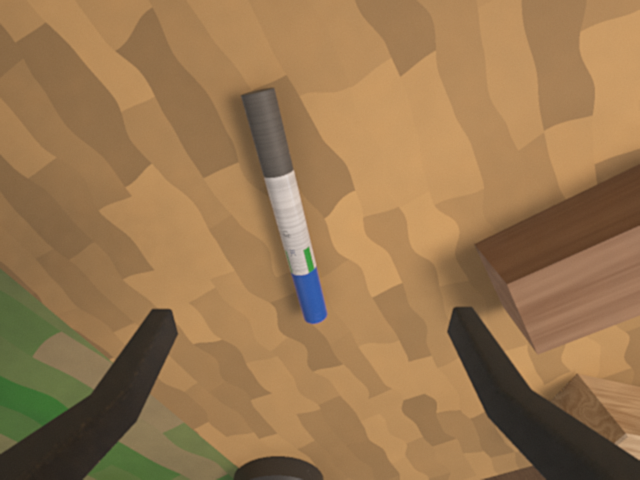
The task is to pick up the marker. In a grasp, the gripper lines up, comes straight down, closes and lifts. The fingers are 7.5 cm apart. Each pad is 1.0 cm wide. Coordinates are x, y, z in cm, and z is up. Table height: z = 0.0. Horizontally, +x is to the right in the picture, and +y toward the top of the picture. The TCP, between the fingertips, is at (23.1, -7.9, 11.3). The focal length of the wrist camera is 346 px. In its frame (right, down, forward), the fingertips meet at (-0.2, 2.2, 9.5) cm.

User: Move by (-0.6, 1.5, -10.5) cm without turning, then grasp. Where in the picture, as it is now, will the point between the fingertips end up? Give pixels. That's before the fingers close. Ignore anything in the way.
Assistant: (302, 157)

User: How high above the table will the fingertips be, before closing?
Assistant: 0.7 cm

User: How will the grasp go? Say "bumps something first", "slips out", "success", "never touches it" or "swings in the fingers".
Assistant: success
